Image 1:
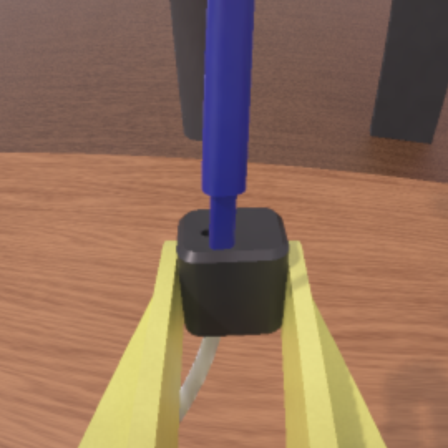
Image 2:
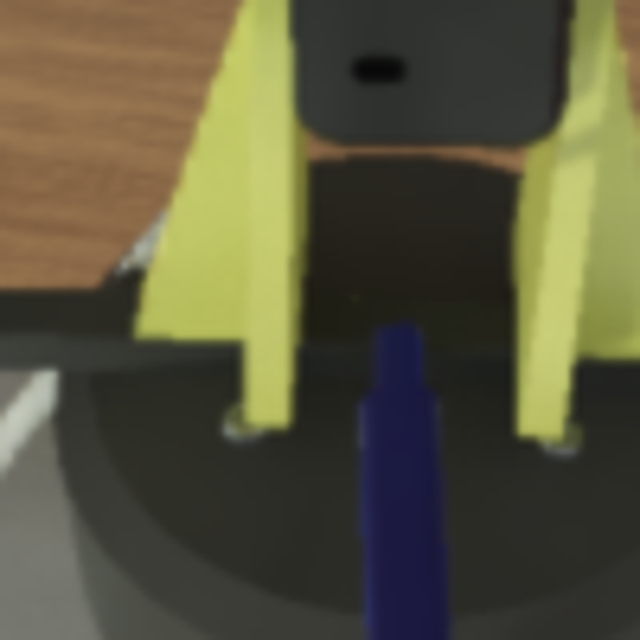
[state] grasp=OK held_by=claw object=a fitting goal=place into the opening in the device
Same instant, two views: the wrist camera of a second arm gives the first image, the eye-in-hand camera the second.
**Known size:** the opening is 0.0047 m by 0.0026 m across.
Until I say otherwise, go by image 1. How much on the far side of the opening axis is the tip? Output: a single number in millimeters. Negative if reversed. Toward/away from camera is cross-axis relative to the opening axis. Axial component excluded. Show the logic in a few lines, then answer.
Image 1: tip at (221, 245), opening at (212, 232)
Image 2: tip at (396, 334), opening at (379, 71)
Let g be the gap along the axis, d the offset away from image 1's camera, and s the offset to the right in image 1
s ≈ 1.7 mm
In image 1 it looks -2.3 mm out along the axis: 0.82 g + 0.57 d - 0.01 s = -2.3
In image 2 it looks 22.3 mm out along the axis: 0.45 g - 0.89 d - 0.08 s = 22.3
Solving: g = 10.9 mm, d = -19.7 mm
Final answer: -19.7

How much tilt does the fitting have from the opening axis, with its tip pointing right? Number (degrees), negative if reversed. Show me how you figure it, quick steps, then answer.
Tip at (221, 245)
30 mm back along its center line: (228, 57)
If it were straight, that would be at (216, 58)
The difference has a component of 12.0 px right
At about 7.82 px/mm, that's 12.0 / 7.82 = 1.5 mm
Its tail end leans asin(1.5 / 30) = 3° that way, so its tip points left
Final answer: -3

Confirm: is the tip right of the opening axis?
Yes
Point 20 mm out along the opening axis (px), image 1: (208, 144)
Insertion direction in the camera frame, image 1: [0.01, 0.80, 0.60]
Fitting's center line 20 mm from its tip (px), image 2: (402, 485)
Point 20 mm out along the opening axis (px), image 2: (369, 190)
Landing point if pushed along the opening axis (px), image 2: (400, 264)
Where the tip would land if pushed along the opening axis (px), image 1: (223, 295)

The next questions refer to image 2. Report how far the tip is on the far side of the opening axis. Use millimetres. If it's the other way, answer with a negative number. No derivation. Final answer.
19.5

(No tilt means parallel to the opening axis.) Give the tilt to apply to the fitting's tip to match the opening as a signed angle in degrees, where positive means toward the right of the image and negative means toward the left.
+3°
